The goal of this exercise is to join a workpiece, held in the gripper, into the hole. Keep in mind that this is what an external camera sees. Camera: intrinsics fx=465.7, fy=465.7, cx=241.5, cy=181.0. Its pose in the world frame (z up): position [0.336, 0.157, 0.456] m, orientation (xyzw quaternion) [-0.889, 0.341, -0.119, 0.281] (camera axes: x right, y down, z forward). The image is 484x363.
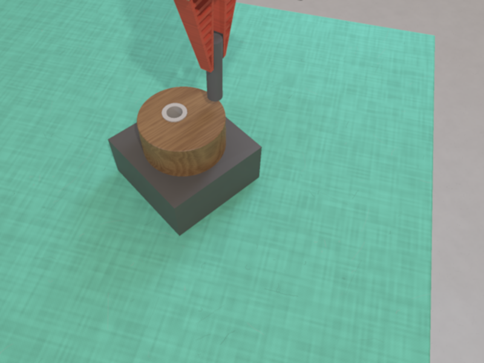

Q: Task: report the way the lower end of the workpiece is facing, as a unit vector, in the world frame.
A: [0.00, 0.01, -1.00]

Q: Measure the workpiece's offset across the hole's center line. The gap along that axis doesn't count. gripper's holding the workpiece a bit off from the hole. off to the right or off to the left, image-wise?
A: to the right

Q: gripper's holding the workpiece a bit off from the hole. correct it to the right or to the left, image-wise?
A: to the left

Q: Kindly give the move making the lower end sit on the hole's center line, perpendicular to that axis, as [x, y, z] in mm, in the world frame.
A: [-35.3, 17.1, 0.0]

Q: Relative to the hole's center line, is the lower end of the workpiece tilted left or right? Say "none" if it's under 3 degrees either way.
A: none

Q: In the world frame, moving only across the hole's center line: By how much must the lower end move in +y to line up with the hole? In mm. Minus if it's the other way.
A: 17

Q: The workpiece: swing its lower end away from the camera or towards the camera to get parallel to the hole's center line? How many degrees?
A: 0 degrees

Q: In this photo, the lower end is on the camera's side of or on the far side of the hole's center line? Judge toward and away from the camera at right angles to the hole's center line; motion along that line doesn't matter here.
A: far side

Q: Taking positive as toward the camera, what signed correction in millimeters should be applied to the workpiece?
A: +6 mm
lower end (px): (214, 95)
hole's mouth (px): (174, 112)
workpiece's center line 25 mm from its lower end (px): (214, 75)
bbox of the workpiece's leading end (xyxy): [207, 90, 222, 101]
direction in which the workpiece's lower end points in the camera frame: [-0.03, 0.58, 0.82]
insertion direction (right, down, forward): [-0.02, 0.58, 0.81]
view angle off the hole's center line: 44 degrees
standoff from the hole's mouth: 11 mm
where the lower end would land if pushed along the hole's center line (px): (215, 104)
